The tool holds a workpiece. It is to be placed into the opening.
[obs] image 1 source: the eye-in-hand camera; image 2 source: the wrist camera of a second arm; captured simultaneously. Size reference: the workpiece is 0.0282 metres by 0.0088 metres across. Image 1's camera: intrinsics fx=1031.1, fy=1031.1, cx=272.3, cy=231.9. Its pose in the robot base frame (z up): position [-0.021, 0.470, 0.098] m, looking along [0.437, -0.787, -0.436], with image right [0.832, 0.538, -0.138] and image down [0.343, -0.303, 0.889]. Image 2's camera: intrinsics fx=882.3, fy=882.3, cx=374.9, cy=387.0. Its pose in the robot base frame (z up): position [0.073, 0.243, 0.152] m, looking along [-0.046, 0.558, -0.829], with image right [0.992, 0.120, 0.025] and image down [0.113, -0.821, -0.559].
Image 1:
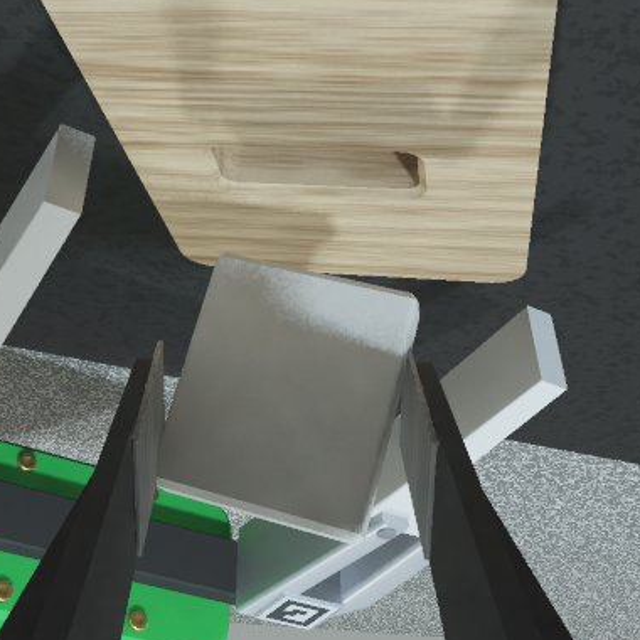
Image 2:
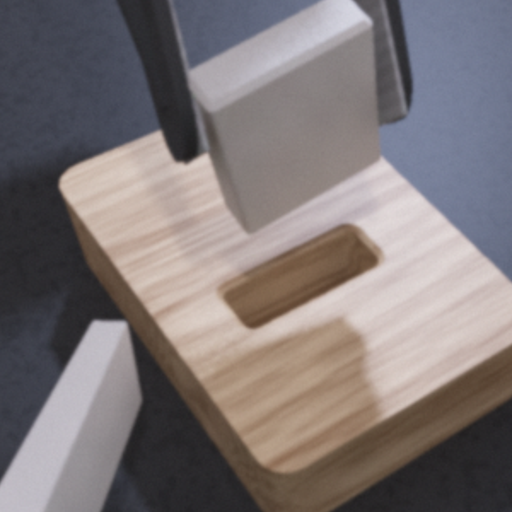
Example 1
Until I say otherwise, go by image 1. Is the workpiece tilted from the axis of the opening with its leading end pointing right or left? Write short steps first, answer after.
Leading end at (320, 280)
30 mm back along its center line: (260, 495)
If it were straight, that would be at (292, 497)
The difference has a component of 32.3 px left
At about 7.85 px/mm, that's 32.3 / 7.85 = 4.1 mm
Its tail end leans asin(4.1 / 30) = 8° that way, so its leading end points right
=> Right
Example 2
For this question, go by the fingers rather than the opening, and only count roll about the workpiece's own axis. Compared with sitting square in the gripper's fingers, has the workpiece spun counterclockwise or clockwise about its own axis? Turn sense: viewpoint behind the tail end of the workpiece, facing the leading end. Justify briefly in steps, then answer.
Across its leading end, its midline runs from (231, 260) to (413, 301)
Square in the fingers, that would run from (229, 255) to (412, 305)
So it's rolled about 10° counterclockwise
=> Counterclockwise
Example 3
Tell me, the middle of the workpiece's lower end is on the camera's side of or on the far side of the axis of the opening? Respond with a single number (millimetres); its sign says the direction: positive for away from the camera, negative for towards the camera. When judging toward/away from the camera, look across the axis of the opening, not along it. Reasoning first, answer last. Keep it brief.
Image 1: leading end at (320, 280), opening at (314, 173)
Image 2: leading end at (304, 184), opening at (302, 274)
Let g be the gap along the axis, d the offset away from image 1's camera, and s the offset to the right in image 1
s ≈ 2.9 mm
In image 1 it looks 14.6 mm out along the axis: 0.87 g + 0.49 d - 0.01 s = 14.6
In image 2 it looks 16.0 mm out along the axis: 0.66 g - 0.71 d + 0.25 s = 16.0
Solving: g = 19.0 mm, d = -3.9 mm
=> -3.9
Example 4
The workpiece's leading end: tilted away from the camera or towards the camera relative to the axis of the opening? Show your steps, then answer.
If it were straight, the workpiece would be seen about 66° from end-on
It's seen about 74° from end-on
Its tail end leans 74 - 66 = 8° away from the camera, so its leading end points towards the camera
=> Towards
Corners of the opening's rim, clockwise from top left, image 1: (206, 149), (416, 156), (419, 196), (223, 188)
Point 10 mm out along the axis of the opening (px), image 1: (306, 232)
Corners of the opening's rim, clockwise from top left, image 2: (217, 290), (350, 224), (383, 259), (249, 329)
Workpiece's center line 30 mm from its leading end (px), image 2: (279, 58)
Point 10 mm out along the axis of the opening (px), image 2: (299, 238)
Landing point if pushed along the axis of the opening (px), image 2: (308, 256)
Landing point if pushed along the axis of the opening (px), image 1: (335, 163)
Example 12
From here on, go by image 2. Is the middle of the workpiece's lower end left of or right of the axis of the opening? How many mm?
Right, 1.4 mm
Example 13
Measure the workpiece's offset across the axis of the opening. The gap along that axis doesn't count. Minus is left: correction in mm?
-1.4 mm
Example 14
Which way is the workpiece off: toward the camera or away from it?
Away from the camera, 4.6 mm.
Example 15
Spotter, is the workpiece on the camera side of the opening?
No
